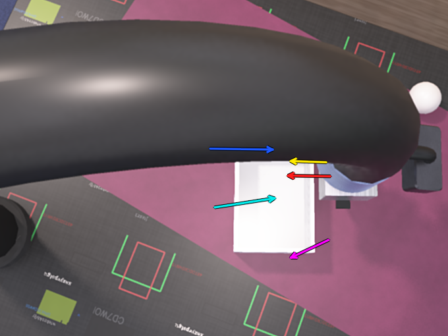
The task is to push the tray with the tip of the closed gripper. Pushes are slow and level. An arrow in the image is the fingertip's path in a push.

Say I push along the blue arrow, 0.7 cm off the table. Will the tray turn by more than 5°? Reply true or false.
true
